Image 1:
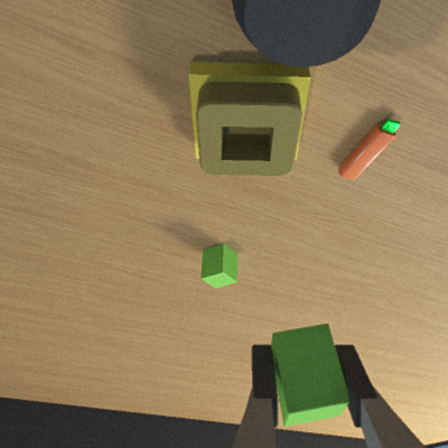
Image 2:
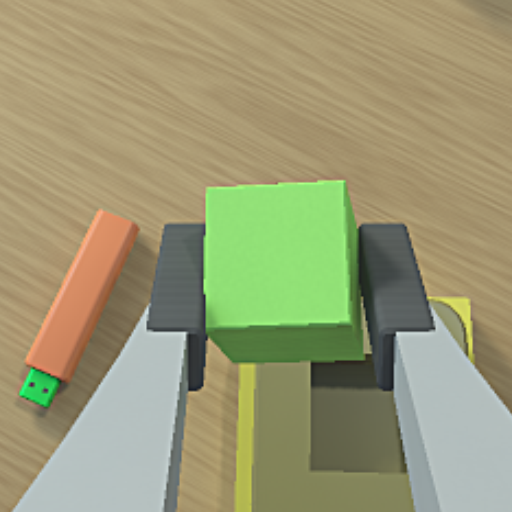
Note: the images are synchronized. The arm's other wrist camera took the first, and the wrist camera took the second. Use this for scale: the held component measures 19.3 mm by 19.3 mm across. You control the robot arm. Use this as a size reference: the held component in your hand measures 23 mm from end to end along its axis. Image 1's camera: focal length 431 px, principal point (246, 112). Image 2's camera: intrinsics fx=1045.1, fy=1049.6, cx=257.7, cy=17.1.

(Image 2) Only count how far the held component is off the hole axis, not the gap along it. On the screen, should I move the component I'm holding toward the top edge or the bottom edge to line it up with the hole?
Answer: bottom
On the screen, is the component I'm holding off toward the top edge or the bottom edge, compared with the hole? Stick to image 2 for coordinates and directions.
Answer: top
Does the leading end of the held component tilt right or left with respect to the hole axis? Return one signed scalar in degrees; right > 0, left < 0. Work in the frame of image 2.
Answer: 9
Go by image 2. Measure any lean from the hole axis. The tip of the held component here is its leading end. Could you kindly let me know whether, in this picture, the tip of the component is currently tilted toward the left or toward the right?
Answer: The tip is tilted toward the right.
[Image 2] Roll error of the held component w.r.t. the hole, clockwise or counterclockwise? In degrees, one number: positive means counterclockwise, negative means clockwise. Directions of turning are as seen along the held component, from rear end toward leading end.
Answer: 2
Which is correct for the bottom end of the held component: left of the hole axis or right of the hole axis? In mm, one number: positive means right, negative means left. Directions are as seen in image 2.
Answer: -18.1
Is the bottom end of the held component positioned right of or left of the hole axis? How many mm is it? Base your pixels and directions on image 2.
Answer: Left, 18.1 mm
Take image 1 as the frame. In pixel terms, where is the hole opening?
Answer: (246, 144)
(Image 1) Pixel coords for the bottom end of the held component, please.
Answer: (298, 337)
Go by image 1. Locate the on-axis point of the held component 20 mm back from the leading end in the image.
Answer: (313, 404)
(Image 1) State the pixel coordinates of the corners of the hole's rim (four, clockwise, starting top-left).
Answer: (220, 126), (273, 127), (270, 161), (221, 160)
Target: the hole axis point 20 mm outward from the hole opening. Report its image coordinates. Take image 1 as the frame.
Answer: (246, 177)
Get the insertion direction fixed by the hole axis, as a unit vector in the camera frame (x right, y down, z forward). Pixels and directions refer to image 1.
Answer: [0.00, -0.70, 0.71]
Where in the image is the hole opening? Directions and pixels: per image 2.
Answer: (366, 411)
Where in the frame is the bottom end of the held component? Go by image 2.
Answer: (297, 296)
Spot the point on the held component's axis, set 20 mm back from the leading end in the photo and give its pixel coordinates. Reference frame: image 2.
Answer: (278, 259)
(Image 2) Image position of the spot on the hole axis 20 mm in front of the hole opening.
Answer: (375, 396)
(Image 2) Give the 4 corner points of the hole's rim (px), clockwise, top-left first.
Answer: (310, 351), (419, 355), (425, 474), (310, 470)
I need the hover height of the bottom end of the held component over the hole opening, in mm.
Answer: 86.1 mm
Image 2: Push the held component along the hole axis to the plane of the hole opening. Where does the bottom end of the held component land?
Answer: (284, 392)
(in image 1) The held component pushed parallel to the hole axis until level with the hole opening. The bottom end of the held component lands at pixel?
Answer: (283, 149)
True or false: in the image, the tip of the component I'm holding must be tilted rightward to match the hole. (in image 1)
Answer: True
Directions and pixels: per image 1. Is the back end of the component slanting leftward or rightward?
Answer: It slants rightward.
